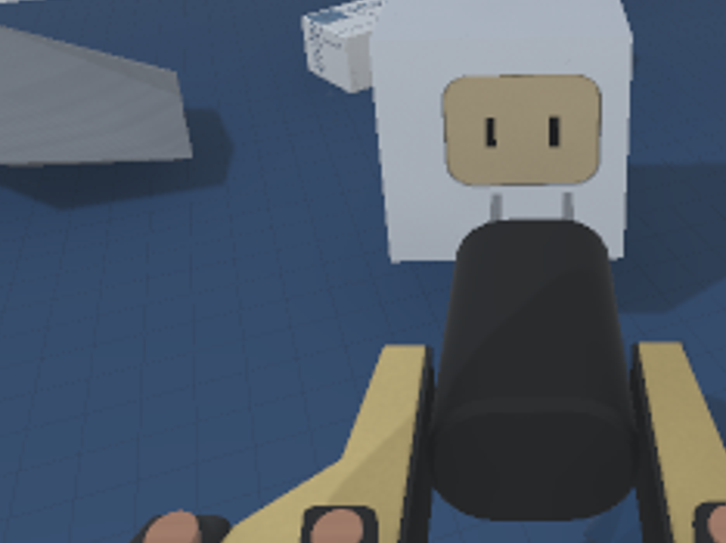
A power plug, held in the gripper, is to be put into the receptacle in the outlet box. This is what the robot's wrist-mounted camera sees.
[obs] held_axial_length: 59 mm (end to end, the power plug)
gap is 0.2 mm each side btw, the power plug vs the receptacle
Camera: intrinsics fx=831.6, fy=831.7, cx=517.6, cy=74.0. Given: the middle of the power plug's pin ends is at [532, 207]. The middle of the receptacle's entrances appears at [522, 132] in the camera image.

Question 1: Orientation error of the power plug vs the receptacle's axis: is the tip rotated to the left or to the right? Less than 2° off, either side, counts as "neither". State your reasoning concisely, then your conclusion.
Tip at [532, 207]
50 mm back along its center line: [533, 408]
If it were straight, that would be at [537, 431]
The difference has a component of 4.5 px to the left
At about 8.07 px/mm, that's 4.5 / 8.07 = 0.6 mm
Its back end leans asin(0.6 / 50) = 1° that way, so its tip points to the right
Answer: neither

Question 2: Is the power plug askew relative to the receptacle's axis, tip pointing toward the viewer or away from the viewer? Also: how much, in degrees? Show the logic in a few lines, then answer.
Tip at [532, 207]
50 mm back along its center line: [533, 408]
If it were straight, that would be at [537, 431]
The difference has a component of 22.4 px toward the viewer
At about 5.95 px/mm, that's 22.4 / 5.95 = 3.8 mm
Its back end leans asin(3.8 / 50) = 4° that way, so its tip points away from the viewer
Answer: Away, 4°

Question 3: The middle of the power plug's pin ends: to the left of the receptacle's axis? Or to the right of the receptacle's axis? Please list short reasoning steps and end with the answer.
Tip at [532, 207], receptacle at [522, 132]
Gap along the axis ≈ 19.5 mm
Pushed straight in, it lands at [530, 153]
Its miss has a component of 8.0 px to the right
Scale that way ≈ 5.01 px/mm
Offset = 8.0 / 5.01 = 1.6 mm
Answer: Right

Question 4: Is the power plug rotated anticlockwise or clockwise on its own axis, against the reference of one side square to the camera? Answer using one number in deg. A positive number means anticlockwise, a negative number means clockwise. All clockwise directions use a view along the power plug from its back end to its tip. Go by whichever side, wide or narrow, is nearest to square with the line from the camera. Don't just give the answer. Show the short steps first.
Across its tip, its midline runs from [492, 208] to [571, 206]
Square to the camera, that would run from [492, 207] to [571, 207]
So it's rolled about 1° anticlockwise
Answer: 1

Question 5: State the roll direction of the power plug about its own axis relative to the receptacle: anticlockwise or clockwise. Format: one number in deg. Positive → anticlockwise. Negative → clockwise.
1

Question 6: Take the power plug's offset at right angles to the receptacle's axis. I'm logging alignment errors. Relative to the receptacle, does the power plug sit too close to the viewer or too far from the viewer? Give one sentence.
It sits too far from the viewer.

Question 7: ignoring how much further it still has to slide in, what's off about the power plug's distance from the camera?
it's too far

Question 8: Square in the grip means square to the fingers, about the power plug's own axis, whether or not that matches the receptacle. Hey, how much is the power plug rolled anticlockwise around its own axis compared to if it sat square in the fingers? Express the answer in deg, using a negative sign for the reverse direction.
1

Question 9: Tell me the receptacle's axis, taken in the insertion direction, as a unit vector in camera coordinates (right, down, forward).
[0.00, -0.42, 0.91]

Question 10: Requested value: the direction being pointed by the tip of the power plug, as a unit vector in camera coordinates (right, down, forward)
[0.01, -0.35, 0.94]

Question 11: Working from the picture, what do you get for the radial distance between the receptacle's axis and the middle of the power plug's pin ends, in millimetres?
5.0 mm
